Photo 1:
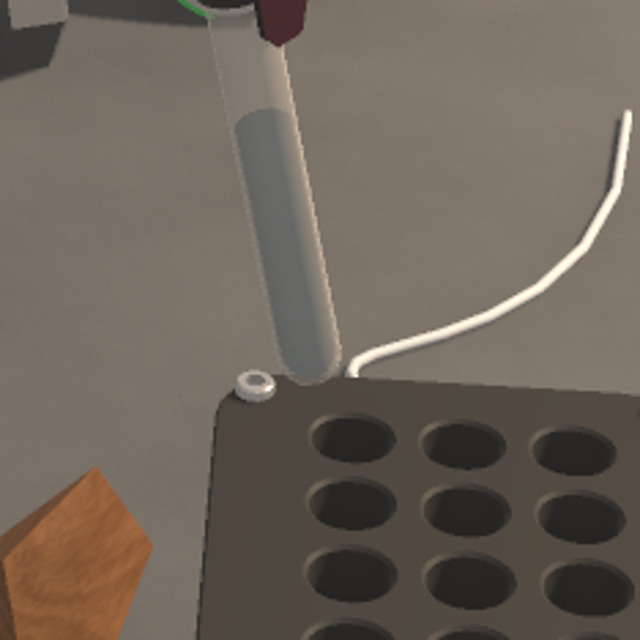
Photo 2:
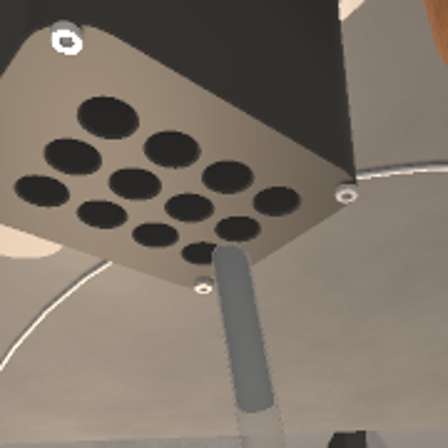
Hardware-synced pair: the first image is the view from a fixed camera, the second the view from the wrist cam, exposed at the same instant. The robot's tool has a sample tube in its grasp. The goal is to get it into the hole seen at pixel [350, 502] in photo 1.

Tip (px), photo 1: (313, 378)
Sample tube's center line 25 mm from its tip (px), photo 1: (282, 221)
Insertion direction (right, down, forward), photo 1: [-0.05, 0.92, 0.40]
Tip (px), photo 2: (228, 246)
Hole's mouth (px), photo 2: (228, 177)
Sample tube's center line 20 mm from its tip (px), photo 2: (241, 320)
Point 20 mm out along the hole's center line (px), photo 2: (231, 252)
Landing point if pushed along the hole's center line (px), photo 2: (223, 153)
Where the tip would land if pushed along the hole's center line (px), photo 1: (303, 526)

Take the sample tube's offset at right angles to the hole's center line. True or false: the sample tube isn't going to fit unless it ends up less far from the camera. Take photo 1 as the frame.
False

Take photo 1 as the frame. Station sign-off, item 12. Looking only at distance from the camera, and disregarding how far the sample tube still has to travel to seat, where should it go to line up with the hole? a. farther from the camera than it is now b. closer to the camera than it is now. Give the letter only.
a

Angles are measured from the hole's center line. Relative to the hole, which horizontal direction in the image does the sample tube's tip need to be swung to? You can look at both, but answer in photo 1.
Left

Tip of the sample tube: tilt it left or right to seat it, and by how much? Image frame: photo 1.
Left by 12.3°

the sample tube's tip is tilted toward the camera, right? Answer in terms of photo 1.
no

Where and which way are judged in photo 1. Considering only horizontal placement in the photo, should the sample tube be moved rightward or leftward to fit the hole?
It should be moved rightward.

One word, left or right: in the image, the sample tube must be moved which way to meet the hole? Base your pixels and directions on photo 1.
right
